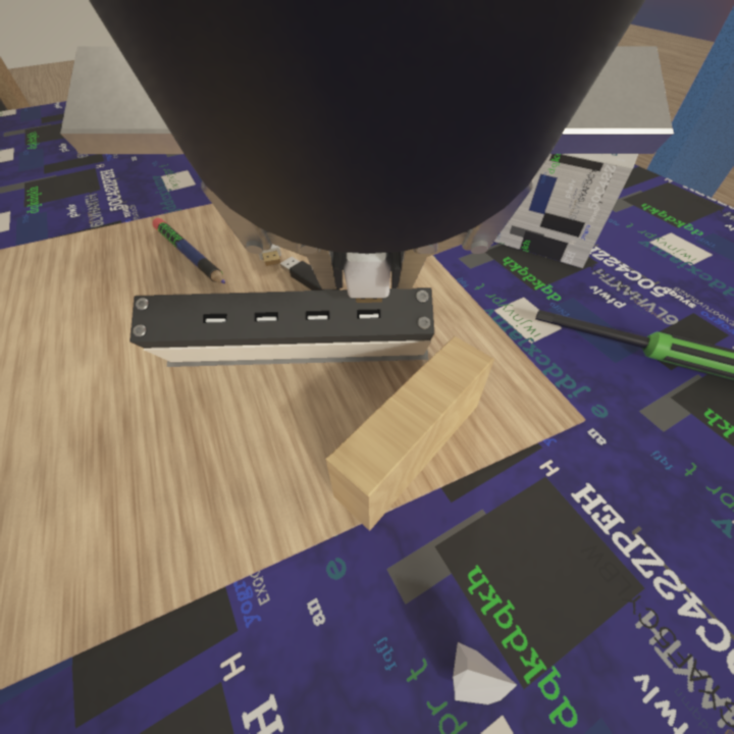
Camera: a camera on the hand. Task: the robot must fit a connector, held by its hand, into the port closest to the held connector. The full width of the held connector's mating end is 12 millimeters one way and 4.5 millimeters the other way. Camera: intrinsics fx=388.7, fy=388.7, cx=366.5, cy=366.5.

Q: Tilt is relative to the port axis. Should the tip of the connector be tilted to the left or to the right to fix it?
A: The tip should be tilted to the left.
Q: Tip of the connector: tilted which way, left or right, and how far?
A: 1.6° to the right
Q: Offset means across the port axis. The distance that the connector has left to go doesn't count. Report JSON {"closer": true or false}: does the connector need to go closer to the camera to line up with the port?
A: {"closer": false}
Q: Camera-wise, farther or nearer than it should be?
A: Nearer
